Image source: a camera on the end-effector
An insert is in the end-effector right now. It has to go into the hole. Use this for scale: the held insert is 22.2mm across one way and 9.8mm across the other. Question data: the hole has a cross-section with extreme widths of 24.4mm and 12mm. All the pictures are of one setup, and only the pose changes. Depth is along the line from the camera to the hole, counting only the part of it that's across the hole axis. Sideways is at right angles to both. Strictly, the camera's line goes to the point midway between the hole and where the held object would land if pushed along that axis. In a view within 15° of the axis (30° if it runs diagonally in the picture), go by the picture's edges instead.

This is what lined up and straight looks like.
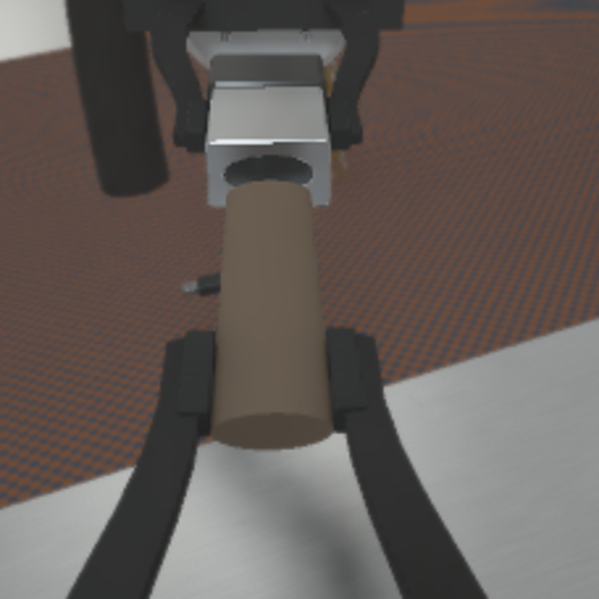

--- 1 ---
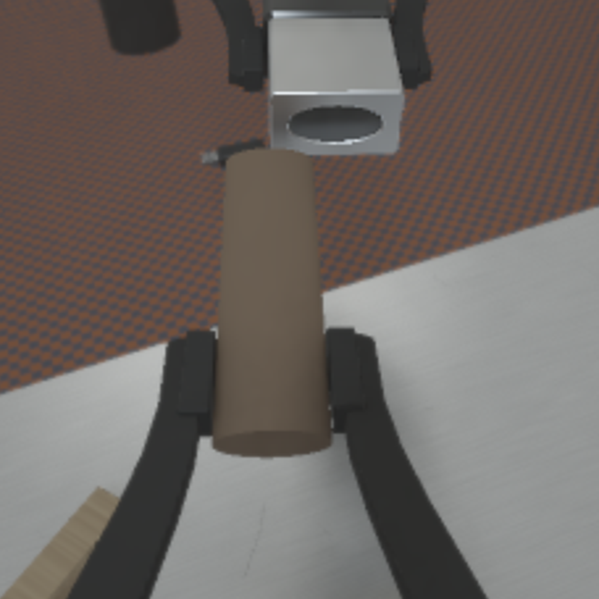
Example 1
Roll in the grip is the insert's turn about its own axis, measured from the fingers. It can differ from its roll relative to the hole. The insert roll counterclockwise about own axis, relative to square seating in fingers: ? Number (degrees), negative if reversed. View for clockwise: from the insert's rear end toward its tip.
0
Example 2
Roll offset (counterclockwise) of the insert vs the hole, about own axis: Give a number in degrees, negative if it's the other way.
0
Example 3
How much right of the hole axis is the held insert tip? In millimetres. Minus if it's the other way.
-17.4
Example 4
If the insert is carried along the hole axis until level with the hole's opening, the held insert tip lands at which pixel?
[269, 145]

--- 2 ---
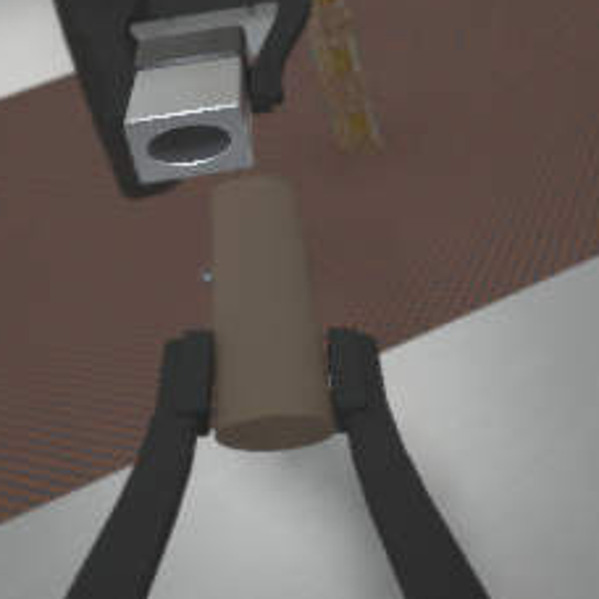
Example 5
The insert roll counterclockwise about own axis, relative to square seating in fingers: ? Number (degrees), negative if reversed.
0
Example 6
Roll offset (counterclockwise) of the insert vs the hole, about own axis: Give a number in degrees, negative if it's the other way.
-9
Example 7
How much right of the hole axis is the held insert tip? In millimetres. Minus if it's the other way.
17.8
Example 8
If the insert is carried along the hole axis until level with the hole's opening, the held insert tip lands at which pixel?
[252, 143]

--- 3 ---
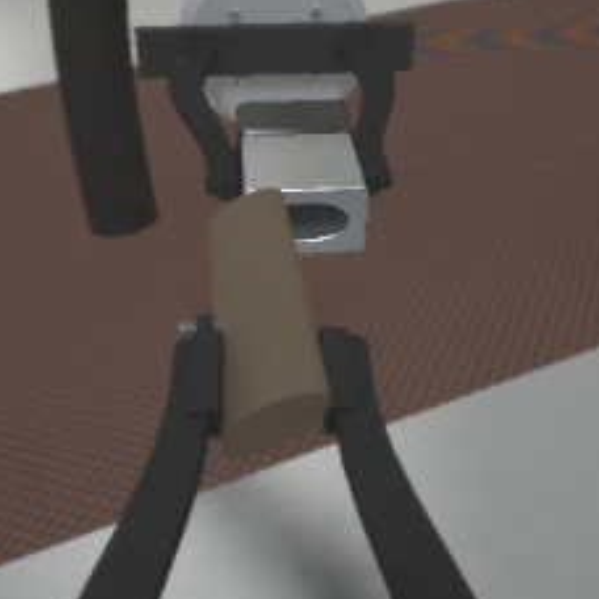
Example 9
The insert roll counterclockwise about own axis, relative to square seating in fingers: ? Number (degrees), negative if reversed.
29
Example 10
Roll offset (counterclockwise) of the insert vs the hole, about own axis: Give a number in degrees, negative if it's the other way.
29
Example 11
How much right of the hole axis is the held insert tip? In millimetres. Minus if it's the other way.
-15.7
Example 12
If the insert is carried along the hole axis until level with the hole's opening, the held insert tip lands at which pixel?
[245, 201]

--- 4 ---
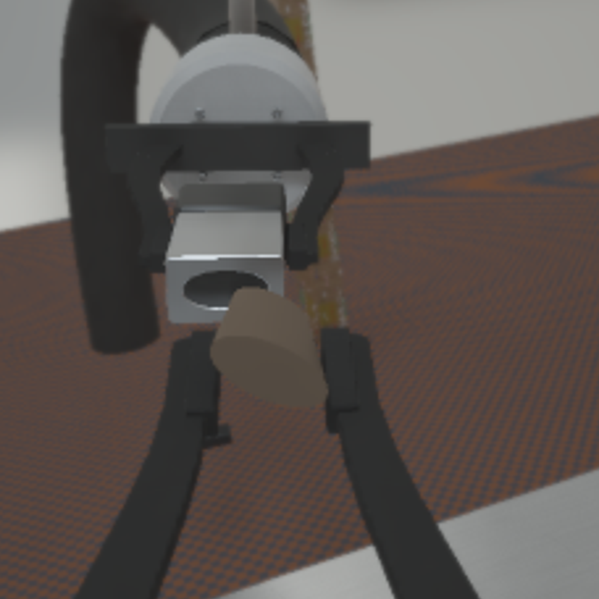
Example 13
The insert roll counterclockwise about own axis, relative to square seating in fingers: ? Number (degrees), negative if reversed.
-25
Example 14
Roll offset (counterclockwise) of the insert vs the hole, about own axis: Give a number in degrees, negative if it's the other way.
-25
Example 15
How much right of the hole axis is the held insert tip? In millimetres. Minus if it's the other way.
12.8
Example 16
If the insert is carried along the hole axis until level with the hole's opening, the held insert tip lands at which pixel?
[270, 289]

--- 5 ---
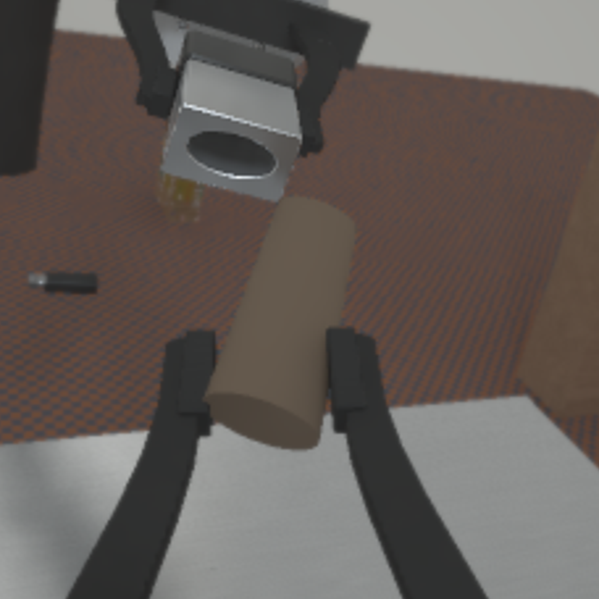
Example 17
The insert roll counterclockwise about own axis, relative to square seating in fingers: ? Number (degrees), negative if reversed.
-19
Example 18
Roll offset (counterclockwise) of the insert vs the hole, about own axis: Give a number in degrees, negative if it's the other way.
0
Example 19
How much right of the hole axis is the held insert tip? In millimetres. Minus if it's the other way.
21.1
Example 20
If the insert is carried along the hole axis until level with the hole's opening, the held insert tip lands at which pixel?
[314, 197]

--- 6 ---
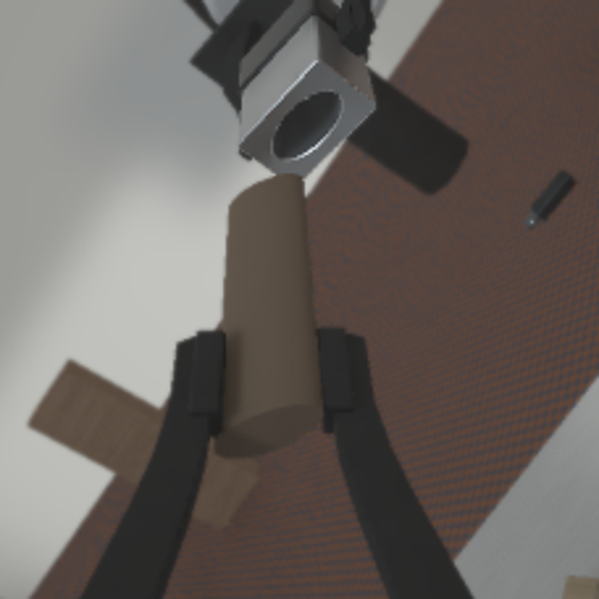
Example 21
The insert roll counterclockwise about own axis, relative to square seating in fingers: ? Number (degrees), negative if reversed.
29
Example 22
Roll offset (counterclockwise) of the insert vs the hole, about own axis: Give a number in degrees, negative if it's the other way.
-20
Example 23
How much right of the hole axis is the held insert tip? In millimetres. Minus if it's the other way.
-10.9
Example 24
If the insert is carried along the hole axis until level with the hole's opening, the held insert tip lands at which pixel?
[266, 174]

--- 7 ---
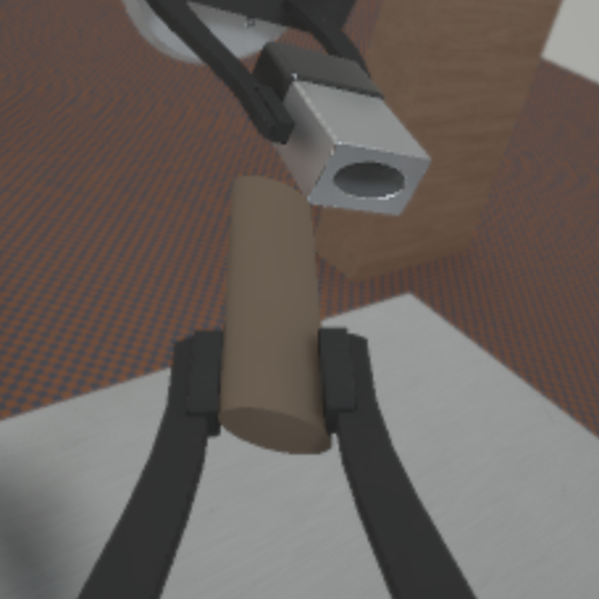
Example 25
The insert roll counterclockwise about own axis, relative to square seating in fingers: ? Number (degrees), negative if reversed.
-25
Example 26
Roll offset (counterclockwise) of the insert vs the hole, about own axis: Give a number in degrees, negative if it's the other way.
-2
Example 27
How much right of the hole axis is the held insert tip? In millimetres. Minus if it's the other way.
-24.8
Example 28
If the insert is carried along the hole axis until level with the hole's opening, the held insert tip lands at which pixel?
[266, 187]
